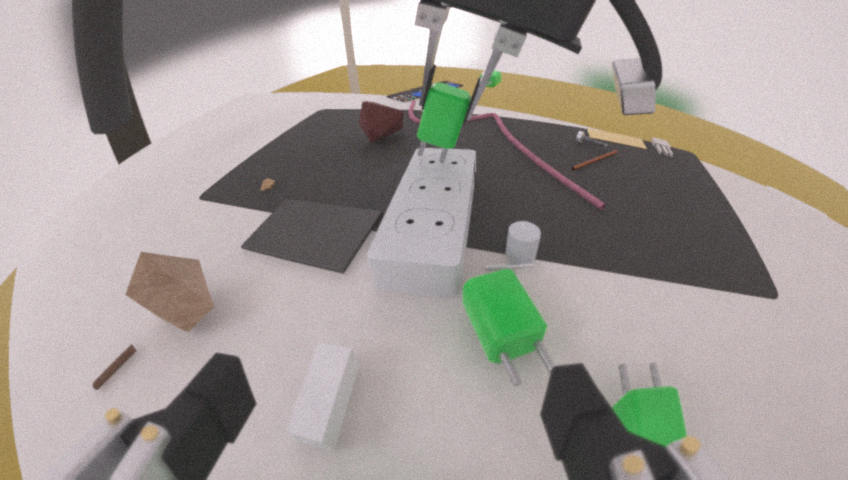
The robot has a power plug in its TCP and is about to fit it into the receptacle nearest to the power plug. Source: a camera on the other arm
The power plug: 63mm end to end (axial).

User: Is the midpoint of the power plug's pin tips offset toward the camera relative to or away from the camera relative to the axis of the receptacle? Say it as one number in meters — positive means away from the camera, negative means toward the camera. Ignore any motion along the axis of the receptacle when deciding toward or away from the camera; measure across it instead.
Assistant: +0.0017

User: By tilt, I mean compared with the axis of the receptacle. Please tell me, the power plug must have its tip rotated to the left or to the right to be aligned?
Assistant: To the right.

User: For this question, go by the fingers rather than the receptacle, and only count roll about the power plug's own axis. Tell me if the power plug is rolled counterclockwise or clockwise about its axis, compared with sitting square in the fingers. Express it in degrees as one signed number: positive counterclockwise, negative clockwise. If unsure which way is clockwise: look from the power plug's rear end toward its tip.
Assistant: 0

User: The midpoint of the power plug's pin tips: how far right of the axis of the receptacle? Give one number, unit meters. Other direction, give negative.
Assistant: -0.0103

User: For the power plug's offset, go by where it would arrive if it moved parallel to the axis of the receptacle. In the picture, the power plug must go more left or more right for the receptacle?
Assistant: More right

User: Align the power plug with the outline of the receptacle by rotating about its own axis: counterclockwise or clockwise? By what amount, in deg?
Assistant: 0°

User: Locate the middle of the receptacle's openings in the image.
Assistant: [443, 162]

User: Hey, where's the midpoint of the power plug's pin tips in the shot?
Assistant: [430, 158]

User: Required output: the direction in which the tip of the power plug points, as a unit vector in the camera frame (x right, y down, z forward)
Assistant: [-0.25, 0.69, 0.68]

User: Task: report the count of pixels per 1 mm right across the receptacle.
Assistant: 1.2

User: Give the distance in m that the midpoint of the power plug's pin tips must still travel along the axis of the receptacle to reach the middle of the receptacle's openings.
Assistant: 0.0035 m

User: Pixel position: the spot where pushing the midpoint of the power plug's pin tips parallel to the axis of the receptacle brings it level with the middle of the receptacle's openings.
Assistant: [430, 162]

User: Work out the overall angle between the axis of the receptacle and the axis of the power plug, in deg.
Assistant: 18
